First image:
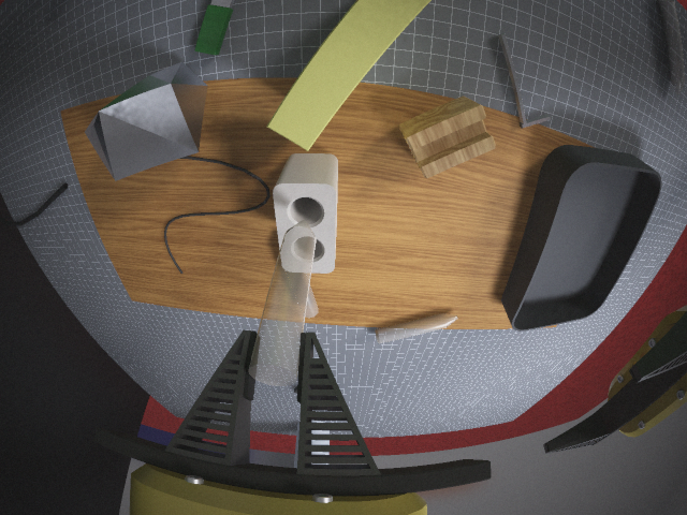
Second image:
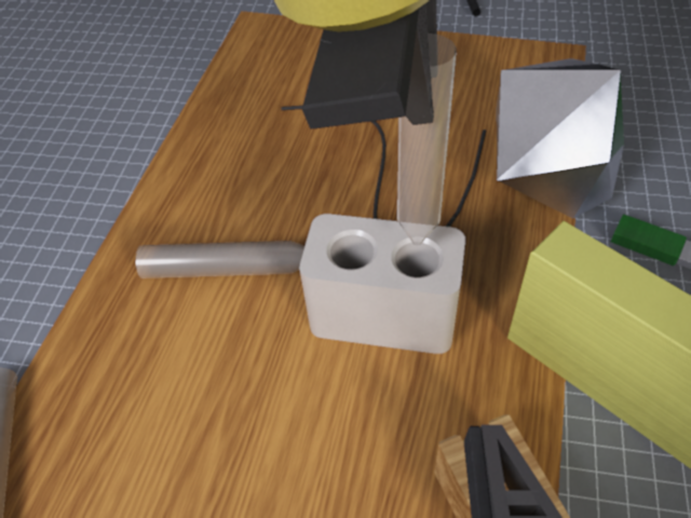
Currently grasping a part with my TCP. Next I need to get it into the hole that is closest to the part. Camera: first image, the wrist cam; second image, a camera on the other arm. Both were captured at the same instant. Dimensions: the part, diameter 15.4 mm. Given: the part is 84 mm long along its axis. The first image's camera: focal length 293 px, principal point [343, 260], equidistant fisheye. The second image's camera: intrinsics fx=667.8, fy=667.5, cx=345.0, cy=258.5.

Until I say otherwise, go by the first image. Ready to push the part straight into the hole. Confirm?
Yes. It's lined up and straight, so slide it straight in.
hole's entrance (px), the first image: [305, 212]
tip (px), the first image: [303, 223]
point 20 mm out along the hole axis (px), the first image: [300, 234]
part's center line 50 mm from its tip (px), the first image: [287, 296]
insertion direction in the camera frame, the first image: [0.01, -0.66, 0.75]
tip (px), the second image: [417, 241]
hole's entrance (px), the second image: [417, 257]
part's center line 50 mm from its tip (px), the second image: [423, 141]
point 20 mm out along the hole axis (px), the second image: [419, 223]
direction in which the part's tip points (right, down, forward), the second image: [0.05, 0.62, 0.79]
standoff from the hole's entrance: 9.7 mm
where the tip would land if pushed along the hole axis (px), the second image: [416, 257]
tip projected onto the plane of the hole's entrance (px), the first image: [305, 213]
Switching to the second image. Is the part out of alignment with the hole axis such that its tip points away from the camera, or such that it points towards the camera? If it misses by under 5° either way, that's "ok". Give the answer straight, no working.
ok
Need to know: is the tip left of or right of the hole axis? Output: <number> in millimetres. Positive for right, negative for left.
-0.3
